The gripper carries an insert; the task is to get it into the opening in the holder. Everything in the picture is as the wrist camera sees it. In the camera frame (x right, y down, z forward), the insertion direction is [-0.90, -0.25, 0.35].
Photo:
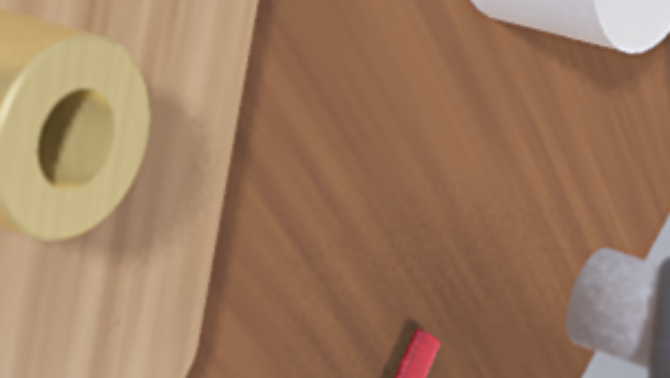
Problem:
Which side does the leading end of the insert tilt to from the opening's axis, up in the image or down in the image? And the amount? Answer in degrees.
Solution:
Up, 2°
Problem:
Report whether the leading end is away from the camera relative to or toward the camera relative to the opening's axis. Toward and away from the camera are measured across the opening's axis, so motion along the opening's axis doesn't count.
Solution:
Away
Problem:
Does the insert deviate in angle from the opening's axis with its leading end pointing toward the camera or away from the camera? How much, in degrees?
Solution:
Toward, 2°
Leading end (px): (592, 295)
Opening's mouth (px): (76, 139)
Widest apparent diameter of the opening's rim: 105 px
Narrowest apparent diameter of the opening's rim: 73 px
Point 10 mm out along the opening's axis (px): (156, 164)
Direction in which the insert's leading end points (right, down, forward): [-0.90, -0.29, 0.33]
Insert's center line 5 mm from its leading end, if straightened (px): (641, 311)
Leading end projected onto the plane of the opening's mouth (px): (94, 142)
